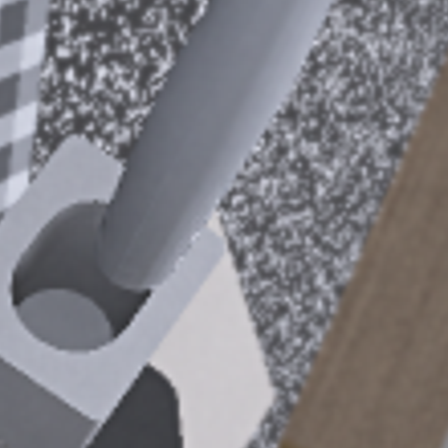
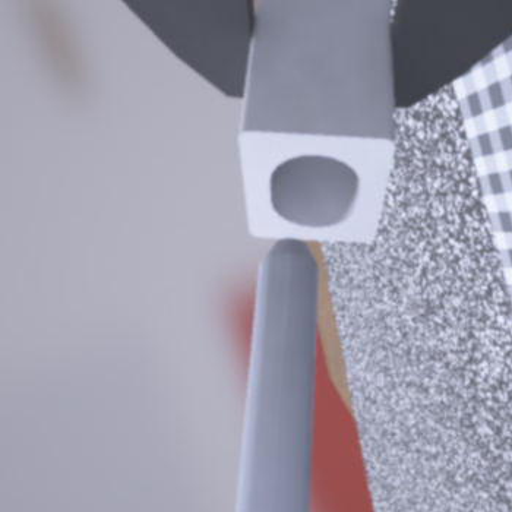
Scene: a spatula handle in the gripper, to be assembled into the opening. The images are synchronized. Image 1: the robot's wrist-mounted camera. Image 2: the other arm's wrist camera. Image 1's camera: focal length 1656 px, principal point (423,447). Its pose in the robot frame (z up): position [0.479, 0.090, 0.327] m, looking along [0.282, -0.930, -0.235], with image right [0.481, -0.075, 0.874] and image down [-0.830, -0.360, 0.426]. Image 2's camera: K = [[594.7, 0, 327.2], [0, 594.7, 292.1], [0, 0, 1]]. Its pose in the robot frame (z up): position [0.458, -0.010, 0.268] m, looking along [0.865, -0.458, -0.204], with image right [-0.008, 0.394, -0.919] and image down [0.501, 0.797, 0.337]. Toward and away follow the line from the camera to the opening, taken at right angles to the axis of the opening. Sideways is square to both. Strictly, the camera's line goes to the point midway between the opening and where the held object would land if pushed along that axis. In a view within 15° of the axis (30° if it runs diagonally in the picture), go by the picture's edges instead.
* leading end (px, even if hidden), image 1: (141,245)
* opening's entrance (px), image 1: (86,275)
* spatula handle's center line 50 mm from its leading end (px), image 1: (249,45)
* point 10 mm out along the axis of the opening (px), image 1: (99,248)
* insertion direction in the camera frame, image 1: [-0.32, 0.18, 0.93]
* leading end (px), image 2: (290,252)
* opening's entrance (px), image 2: (314,194)
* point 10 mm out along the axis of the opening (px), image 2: (311,251)
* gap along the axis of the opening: 0.80 cm
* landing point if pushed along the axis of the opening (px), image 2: (294,207)
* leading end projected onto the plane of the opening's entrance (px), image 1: (129,267)

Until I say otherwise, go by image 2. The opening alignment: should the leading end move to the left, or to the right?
right

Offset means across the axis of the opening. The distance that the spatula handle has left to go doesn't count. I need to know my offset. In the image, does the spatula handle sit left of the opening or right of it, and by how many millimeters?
Left of it, 3.0 mm

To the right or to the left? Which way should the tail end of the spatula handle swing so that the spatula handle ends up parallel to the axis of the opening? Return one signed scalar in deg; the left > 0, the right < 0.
0

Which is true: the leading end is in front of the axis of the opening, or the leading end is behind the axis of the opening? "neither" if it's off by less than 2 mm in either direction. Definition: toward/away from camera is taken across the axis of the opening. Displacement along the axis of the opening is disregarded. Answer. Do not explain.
behind

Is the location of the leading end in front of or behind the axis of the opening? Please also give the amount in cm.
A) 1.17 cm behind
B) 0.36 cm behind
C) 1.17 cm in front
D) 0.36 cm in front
B

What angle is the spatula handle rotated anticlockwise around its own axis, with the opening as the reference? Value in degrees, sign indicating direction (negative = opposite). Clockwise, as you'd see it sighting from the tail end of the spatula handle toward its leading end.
0

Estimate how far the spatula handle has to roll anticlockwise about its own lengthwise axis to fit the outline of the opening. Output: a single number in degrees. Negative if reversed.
0
